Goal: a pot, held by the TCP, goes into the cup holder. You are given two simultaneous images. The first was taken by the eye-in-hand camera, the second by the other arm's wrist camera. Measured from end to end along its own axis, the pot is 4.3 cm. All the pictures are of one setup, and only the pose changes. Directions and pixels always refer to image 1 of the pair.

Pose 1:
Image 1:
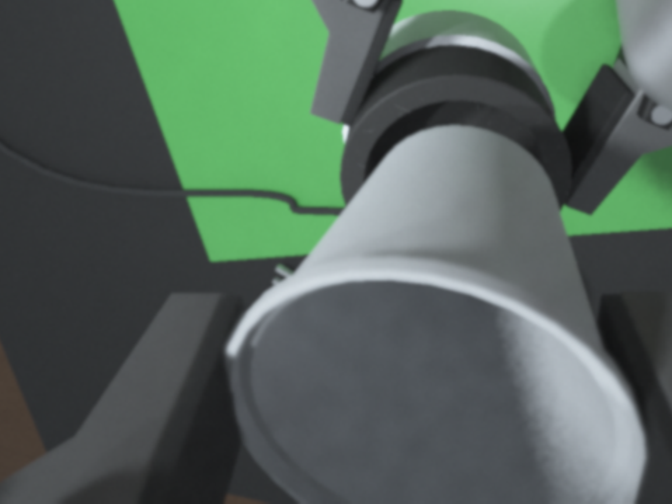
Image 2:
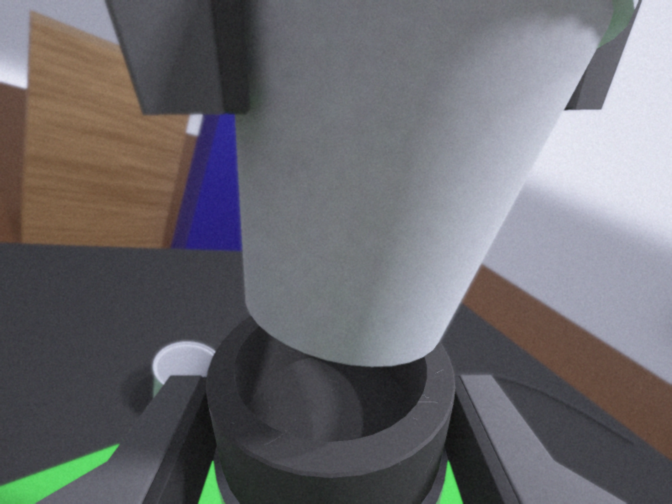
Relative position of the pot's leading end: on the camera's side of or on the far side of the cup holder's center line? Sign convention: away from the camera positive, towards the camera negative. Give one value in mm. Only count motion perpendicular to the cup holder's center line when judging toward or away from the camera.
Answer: -6

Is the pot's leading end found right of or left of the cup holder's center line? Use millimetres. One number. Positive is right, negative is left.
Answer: 1

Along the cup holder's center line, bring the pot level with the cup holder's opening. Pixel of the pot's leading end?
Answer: [455, 158]

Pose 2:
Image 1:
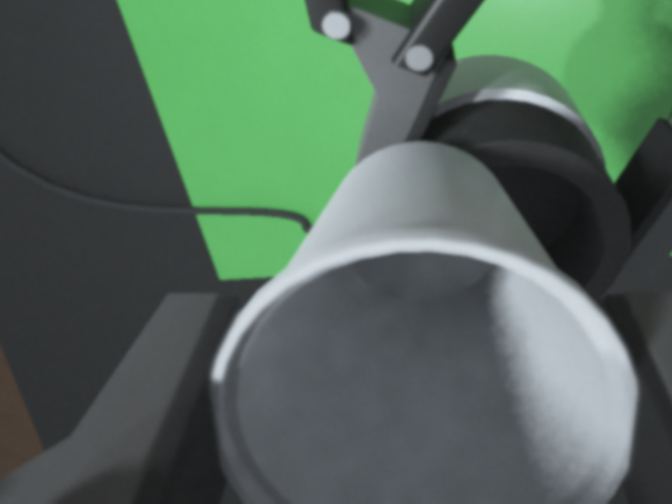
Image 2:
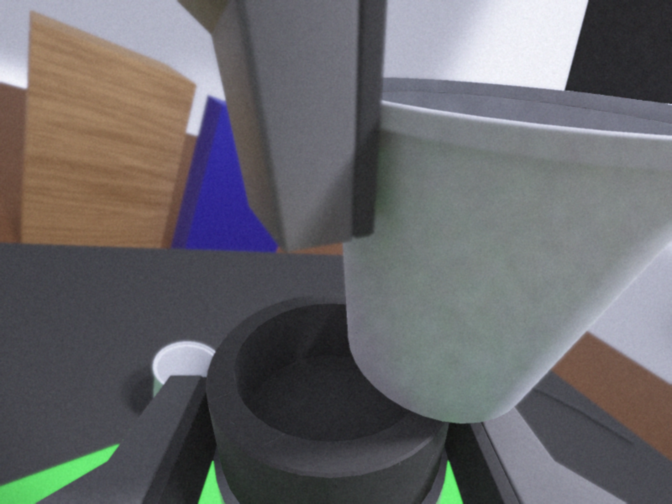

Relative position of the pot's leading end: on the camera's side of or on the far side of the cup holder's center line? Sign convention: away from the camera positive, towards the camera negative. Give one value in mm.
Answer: -12

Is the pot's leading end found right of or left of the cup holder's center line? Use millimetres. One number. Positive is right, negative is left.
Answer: -16

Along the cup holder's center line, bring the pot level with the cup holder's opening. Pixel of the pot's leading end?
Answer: [419, 207]

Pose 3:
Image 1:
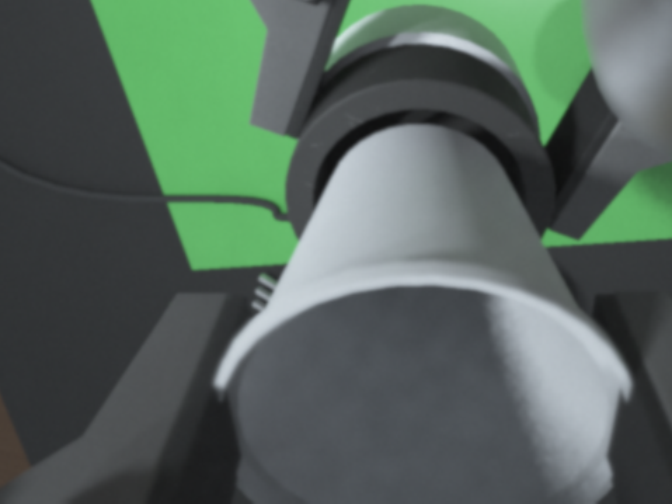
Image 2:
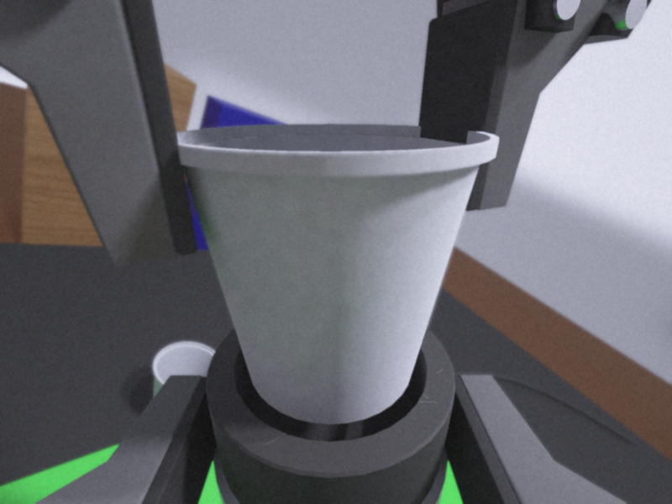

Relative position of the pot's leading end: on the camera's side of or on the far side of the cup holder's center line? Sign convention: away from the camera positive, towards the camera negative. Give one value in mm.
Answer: 0

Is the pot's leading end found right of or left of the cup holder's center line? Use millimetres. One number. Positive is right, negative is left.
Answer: 0

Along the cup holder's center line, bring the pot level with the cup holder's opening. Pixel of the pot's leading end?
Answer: [419, 204]

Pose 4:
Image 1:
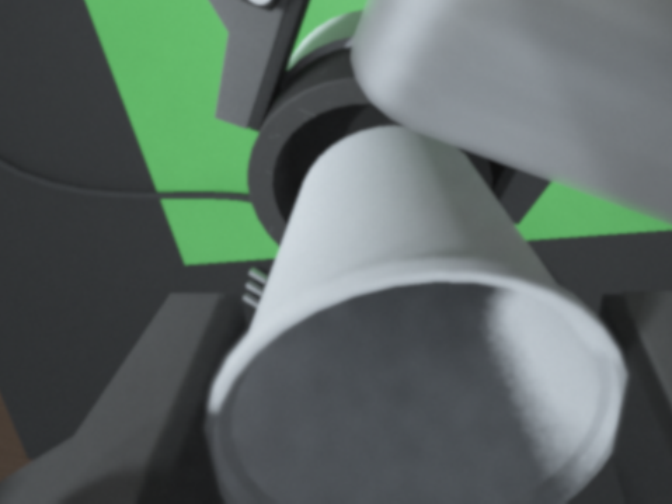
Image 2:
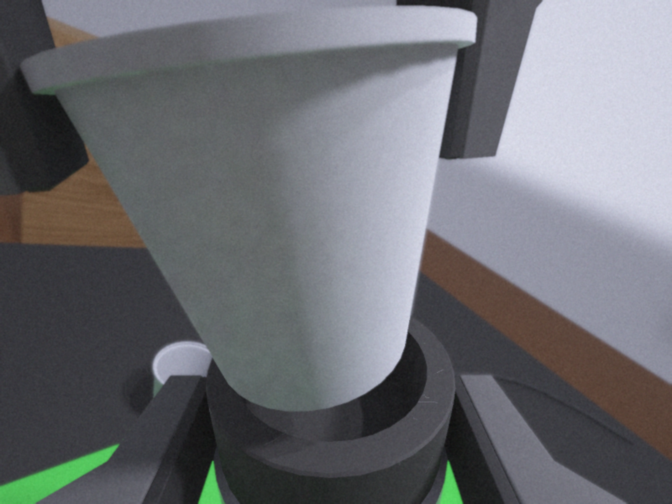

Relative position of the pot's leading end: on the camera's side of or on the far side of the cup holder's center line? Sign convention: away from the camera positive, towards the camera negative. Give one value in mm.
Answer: -4

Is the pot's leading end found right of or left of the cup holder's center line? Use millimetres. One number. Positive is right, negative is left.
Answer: 5

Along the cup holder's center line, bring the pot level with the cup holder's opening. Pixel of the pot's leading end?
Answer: [393, 176]

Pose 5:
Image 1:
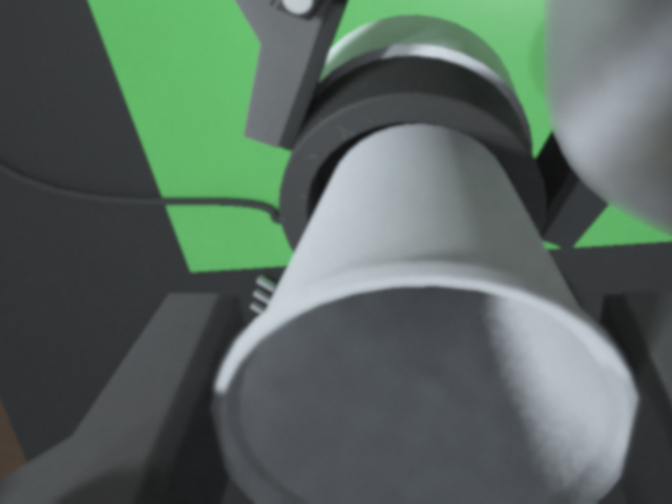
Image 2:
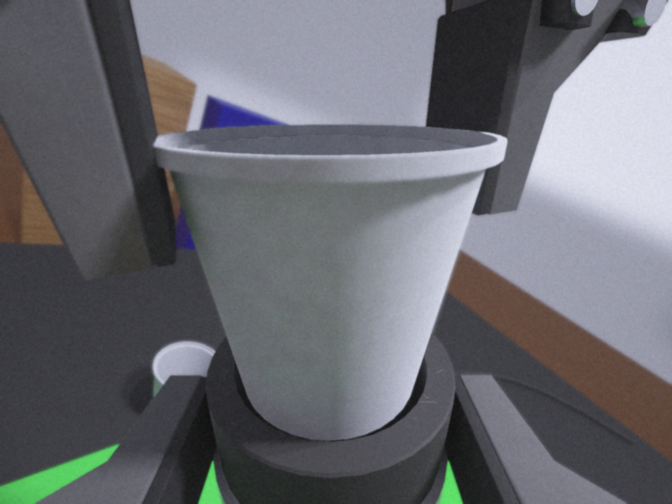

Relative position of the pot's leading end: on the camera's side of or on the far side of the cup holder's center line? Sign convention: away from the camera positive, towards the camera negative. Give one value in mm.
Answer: -3

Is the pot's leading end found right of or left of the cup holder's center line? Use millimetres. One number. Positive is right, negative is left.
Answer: 1

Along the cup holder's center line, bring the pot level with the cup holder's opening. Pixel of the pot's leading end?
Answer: [419, 203]

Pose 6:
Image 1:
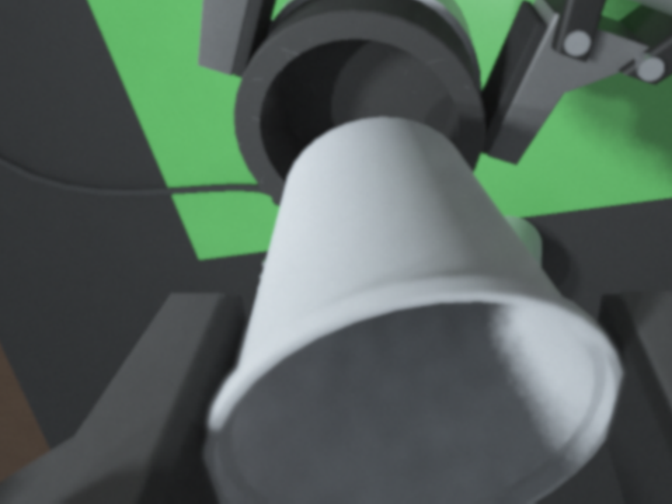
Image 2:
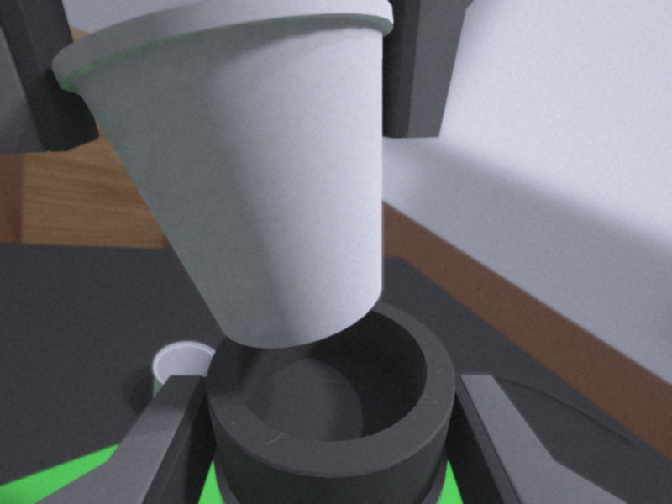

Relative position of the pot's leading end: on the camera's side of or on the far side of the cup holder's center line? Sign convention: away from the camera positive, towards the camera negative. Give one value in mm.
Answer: 5

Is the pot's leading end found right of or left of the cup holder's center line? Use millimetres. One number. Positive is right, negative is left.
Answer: 5

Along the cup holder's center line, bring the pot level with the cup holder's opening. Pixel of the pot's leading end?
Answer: [381, 160]
